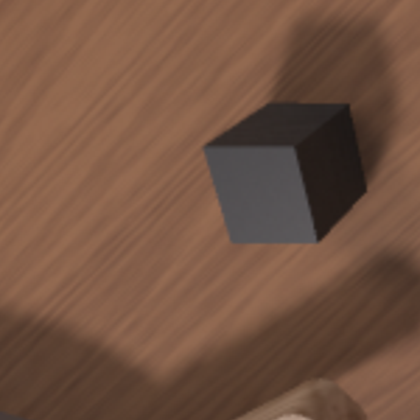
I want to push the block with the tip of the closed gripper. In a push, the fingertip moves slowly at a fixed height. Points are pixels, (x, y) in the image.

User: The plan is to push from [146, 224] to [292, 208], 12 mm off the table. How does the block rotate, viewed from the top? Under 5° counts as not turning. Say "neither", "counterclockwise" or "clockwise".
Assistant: counterclockwise
